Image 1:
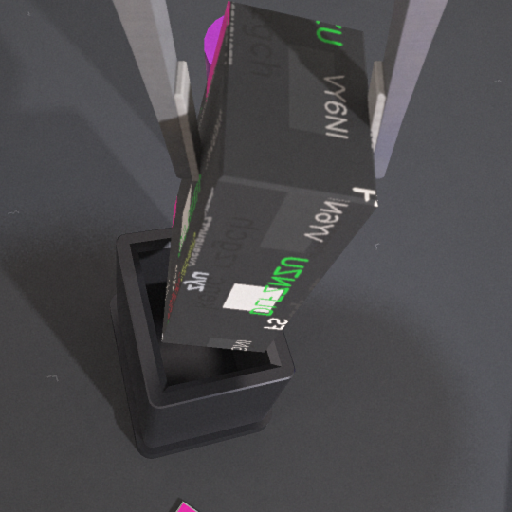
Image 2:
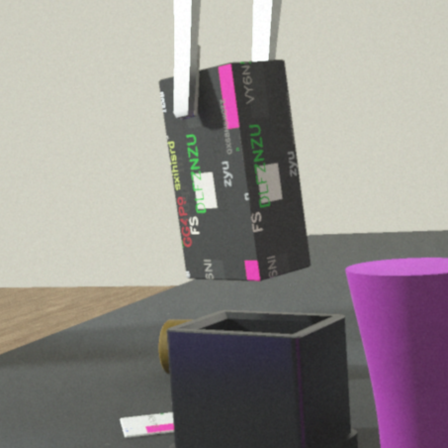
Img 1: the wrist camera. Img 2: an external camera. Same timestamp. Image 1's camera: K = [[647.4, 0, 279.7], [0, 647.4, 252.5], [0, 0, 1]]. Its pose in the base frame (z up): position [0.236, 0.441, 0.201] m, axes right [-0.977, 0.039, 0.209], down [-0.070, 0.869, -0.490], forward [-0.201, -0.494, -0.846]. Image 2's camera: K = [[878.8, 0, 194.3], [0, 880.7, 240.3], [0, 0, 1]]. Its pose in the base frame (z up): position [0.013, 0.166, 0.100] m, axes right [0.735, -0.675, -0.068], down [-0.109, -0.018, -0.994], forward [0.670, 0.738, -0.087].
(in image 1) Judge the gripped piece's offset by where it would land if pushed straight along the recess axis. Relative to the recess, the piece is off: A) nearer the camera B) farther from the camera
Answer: A
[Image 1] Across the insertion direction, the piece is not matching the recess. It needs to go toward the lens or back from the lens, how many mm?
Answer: Back from the lens, 1 mm.
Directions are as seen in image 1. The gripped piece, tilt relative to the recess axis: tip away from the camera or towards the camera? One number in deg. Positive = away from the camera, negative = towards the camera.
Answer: 1
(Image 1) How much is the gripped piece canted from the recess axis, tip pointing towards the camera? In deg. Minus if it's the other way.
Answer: -1
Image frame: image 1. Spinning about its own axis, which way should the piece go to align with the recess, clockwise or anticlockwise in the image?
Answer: It should go anticlockwise.
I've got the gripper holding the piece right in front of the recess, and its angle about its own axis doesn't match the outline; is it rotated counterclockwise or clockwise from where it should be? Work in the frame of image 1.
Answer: It's rotated 17° clockwise from where it should be.
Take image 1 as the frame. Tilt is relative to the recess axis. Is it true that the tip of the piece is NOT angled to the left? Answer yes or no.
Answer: no
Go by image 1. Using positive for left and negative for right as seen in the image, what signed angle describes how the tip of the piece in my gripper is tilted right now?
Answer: 4°
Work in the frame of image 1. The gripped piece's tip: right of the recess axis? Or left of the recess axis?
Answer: Right
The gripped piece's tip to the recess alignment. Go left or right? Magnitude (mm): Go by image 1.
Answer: Left, 2 mm
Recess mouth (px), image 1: (203, 303)
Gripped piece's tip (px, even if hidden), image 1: (217, 278)
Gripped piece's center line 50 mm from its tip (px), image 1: (270, 159)
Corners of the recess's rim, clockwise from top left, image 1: (138, 248), (234, 234), (272, 361), (168, 383)
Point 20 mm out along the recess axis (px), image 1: (213, 267)
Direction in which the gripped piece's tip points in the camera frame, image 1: [-0.27, 0.45, 0.85]
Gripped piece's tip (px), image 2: (247, 273)
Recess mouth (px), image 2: (256, 322)
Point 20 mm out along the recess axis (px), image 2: (252, 262)
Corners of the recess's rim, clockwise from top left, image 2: (185, 327), (227, 312), (325, 316), (289, 332)
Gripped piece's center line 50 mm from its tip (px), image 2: (227, 122)
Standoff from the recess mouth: 17 mm
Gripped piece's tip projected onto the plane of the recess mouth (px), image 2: (250, 322)
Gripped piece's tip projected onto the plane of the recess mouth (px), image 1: (209, 307)
